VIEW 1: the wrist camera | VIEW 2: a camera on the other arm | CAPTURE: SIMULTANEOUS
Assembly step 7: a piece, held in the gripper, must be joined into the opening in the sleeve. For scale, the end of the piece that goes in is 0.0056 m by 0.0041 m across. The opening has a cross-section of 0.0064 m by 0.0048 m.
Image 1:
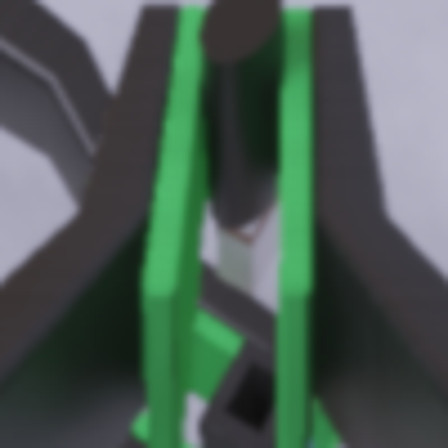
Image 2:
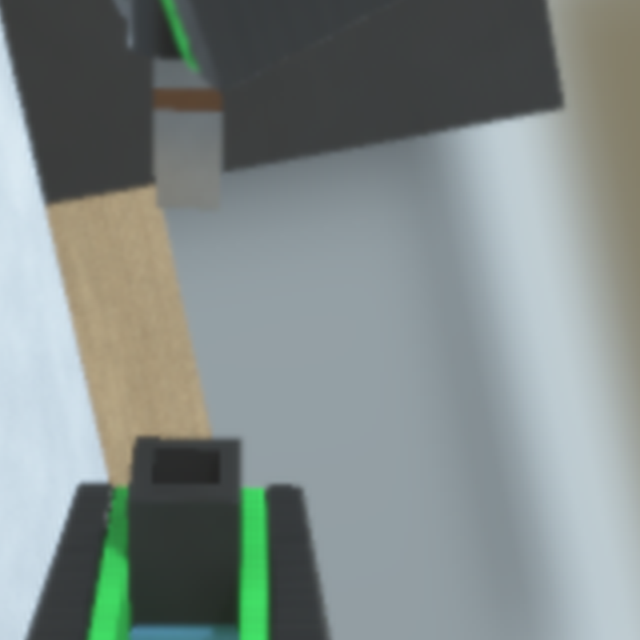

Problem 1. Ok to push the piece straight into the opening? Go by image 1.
Yes. It's lined up and straight, so guide it straight in.
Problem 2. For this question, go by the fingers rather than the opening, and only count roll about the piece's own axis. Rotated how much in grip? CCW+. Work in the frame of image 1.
-28°
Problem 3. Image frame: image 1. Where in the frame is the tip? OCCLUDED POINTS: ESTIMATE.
(250, 263)
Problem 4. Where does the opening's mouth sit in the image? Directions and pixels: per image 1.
(256, 396)
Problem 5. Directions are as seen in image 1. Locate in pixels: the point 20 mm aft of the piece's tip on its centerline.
(246, 150)
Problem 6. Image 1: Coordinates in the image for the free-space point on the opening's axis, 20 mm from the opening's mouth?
(253, 305)
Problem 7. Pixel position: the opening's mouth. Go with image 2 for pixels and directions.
(186, 465)
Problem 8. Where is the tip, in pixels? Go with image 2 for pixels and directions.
(188, 197)
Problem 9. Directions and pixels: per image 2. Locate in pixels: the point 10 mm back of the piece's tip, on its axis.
(188, 93)
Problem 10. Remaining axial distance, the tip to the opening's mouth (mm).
28.8 mm
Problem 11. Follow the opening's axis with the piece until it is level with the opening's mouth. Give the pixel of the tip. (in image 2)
(189, 465)
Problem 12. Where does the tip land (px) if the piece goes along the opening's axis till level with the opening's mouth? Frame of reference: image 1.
(254, 398)
